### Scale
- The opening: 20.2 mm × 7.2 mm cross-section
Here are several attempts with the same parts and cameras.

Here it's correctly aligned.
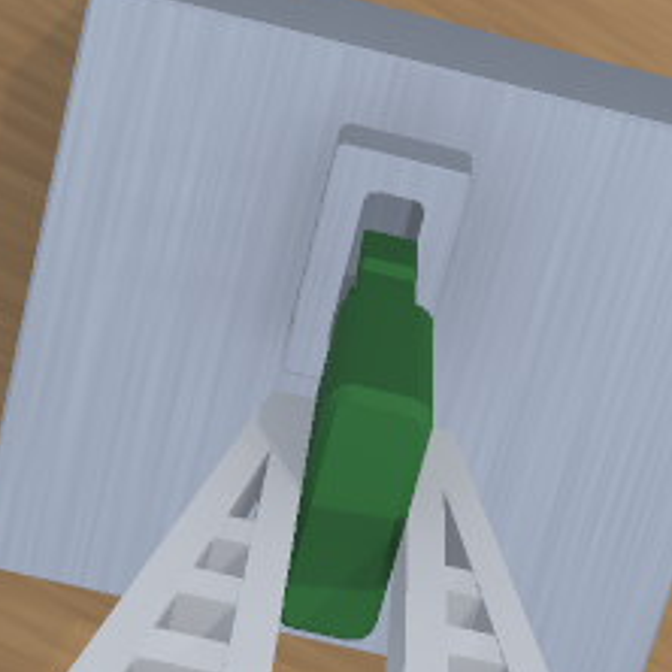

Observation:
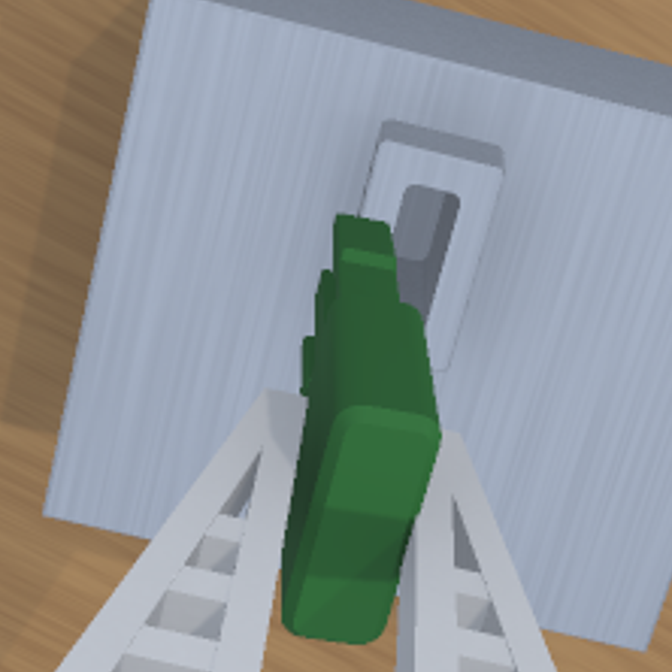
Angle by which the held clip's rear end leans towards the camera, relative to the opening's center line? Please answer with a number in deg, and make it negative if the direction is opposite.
-1.8
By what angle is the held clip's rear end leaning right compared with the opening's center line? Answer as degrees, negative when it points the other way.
6.1
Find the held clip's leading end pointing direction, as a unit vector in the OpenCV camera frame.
[-0.09, -0.32, 0.94]
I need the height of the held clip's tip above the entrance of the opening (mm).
22.0

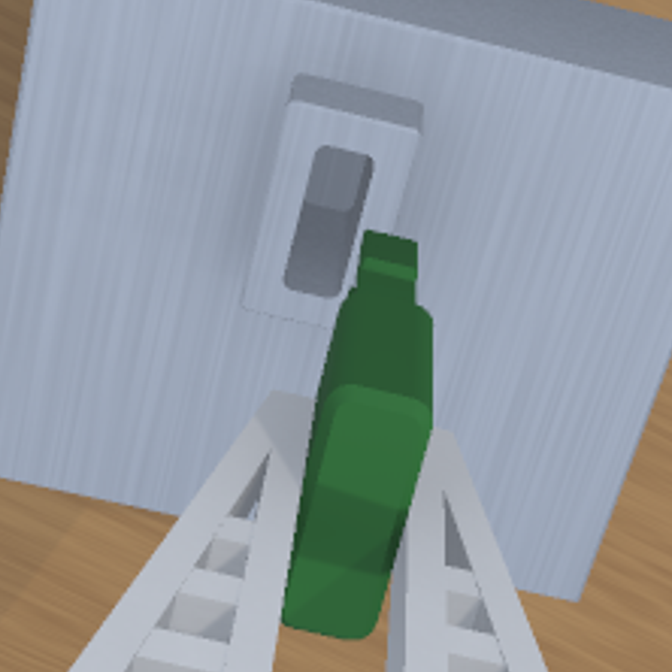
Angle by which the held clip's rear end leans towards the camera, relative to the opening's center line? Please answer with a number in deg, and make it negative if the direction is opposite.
8.2
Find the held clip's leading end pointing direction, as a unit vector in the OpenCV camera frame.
[0.00, -0.23, 0.97]
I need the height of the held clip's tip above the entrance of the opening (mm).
14.7

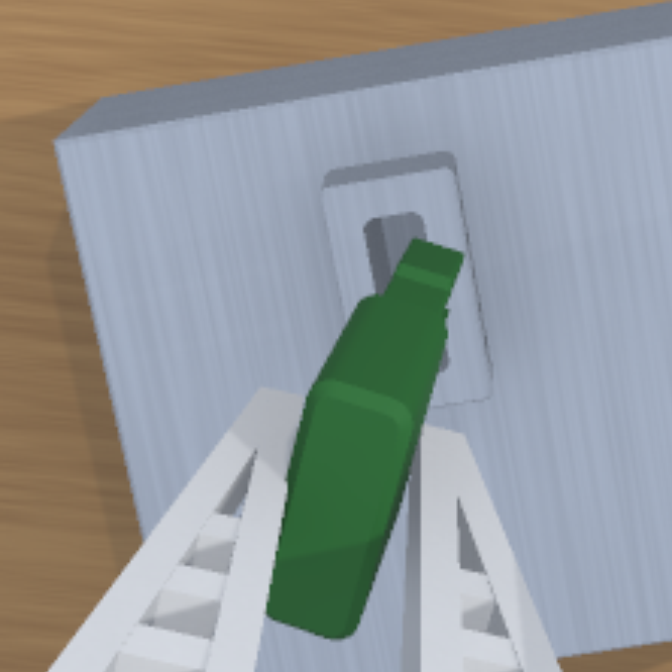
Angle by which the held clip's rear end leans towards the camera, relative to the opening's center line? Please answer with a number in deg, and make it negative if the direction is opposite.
-2.8
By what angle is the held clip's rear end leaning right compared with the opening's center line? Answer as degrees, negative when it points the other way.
-8.5
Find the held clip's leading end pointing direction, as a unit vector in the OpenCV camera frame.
[0.16, -0.20, 0.97]
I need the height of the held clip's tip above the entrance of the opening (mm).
11.8

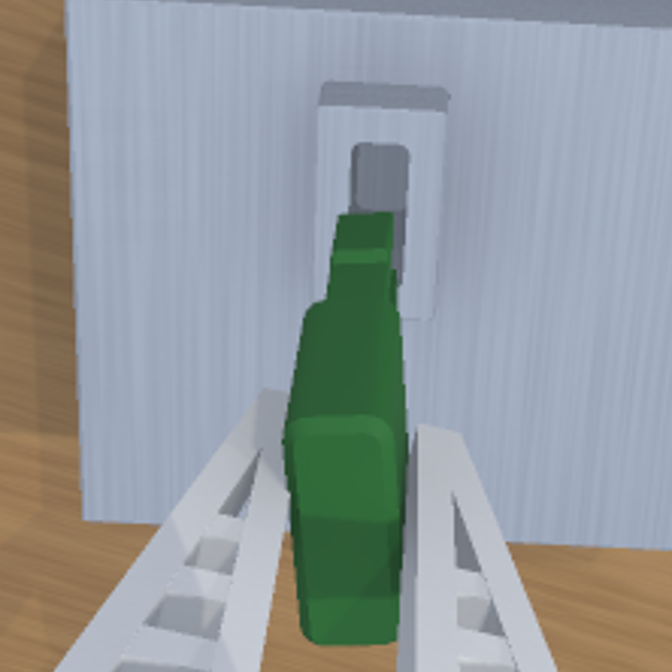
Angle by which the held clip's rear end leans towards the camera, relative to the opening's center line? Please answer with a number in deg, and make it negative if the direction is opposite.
0.0
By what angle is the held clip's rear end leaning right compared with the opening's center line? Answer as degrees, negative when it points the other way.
0.0
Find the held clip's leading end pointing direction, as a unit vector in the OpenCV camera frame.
[0.01, -0.34, 0.94]
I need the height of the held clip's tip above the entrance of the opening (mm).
21.3

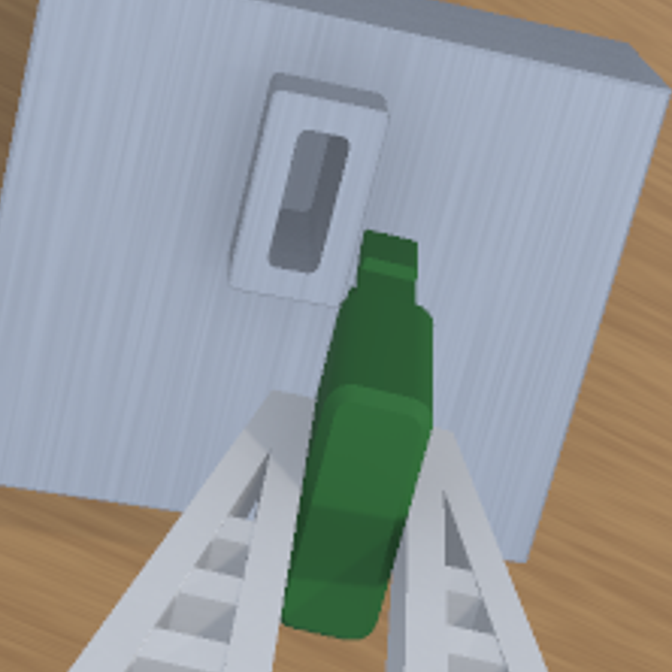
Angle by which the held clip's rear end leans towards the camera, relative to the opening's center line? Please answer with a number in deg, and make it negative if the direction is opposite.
2.9
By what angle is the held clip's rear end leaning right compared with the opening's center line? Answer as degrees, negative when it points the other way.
-7.1
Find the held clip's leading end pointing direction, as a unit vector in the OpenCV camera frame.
[0.00, -0.23, 0.97]
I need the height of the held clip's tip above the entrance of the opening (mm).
36.8

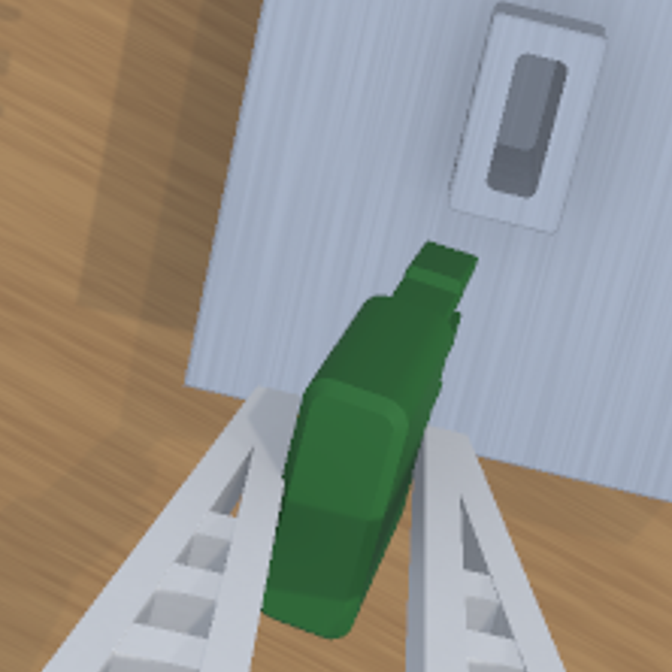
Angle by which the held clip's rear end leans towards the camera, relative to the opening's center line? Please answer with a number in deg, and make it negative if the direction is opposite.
0.9
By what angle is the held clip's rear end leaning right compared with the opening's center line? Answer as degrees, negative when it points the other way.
-8.6
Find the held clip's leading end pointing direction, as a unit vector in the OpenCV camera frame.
[0.21, -0.20, 0.96]
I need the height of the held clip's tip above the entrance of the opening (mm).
43.6

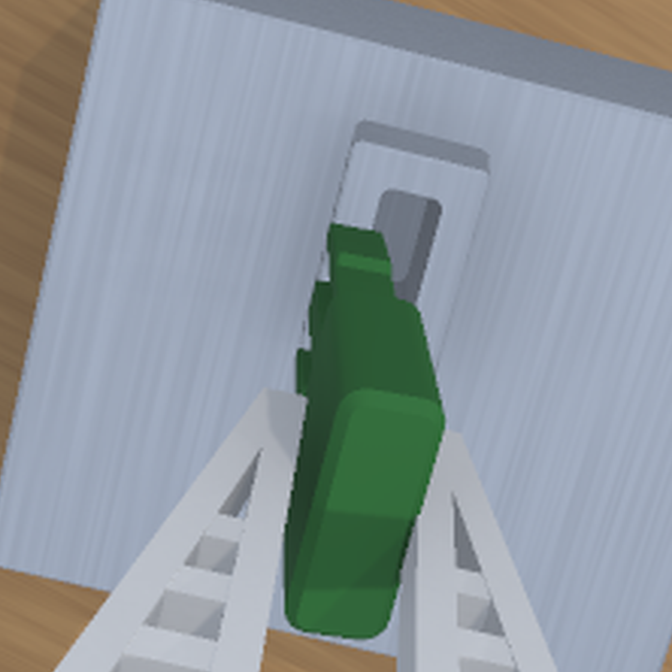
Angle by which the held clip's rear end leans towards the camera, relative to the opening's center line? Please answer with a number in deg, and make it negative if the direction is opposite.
-0.9
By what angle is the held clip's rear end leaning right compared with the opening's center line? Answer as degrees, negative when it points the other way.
6.9
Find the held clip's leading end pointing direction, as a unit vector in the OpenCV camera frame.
[-0.12, -0.26, 0.96]
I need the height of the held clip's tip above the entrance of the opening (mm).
6.9
